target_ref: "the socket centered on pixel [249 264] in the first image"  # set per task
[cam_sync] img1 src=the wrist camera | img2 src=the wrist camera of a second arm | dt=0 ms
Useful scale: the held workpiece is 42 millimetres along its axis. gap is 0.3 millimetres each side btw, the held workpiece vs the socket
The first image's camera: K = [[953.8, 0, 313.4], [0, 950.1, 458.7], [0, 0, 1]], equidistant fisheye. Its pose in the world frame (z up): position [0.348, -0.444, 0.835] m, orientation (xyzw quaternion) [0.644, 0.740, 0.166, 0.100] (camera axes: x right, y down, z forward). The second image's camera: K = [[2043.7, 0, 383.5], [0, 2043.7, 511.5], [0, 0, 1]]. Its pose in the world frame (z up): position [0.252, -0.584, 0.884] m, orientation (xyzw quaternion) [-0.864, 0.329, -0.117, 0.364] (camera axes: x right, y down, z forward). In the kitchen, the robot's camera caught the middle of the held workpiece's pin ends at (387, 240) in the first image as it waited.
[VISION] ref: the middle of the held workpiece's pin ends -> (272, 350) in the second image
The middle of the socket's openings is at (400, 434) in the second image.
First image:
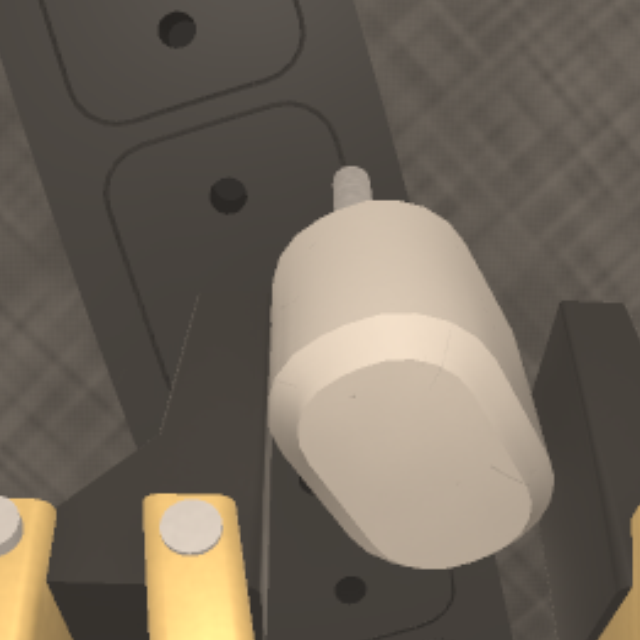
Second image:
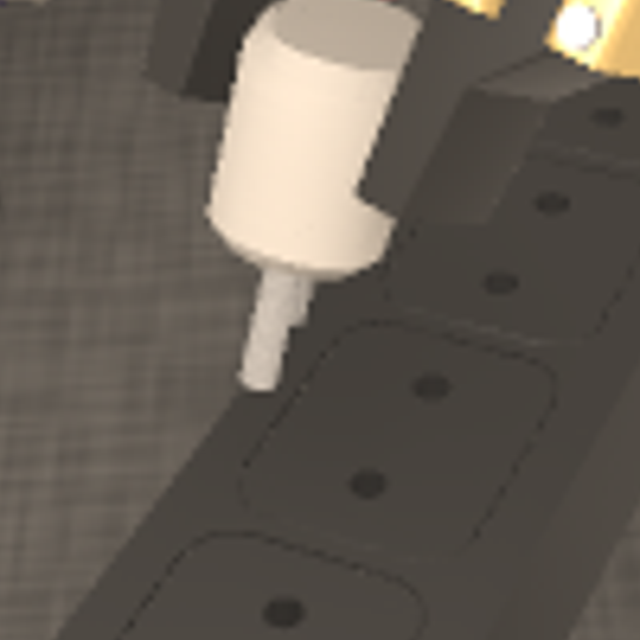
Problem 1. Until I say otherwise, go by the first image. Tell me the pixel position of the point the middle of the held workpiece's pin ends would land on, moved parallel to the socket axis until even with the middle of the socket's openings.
(379, 231)

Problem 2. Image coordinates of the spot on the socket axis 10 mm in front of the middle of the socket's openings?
(249, 278)

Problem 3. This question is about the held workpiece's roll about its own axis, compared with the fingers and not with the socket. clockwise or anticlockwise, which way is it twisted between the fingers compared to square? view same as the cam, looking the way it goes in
anticlockwise

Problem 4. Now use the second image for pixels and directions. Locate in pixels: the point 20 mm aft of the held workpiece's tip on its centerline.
(306, 205)

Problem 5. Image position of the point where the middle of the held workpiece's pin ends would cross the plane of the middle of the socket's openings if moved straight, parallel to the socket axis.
(276, 395)

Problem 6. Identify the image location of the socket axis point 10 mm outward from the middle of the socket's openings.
(398, 373)

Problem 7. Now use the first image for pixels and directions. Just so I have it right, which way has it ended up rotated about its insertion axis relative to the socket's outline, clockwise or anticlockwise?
Anticlockwise

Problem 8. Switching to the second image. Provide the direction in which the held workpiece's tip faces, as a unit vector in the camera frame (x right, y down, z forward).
[-0.23, 0.83, 0.51]

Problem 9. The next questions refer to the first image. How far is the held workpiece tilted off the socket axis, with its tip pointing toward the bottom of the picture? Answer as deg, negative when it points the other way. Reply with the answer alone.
-20

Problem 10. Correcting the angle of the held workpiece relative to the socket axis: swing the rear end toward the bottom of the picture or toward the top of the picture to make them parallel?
up

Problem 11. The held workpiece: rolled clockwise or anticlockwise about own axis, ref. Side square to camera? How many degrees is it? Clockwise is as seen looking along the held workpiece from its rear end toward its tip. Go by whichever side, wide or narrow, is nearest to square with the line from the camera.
anticlockwise, 20°

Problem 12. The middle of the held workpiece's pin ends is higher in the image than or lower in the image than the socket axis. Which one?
higher

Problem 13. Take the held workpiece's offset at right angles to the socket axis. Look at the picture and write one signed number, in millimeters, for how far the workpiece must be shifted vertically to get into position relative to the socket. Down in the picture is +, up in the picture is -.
+4.2 mm

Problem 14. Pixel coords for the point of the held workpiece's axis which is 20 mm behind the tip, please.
(401, 331)
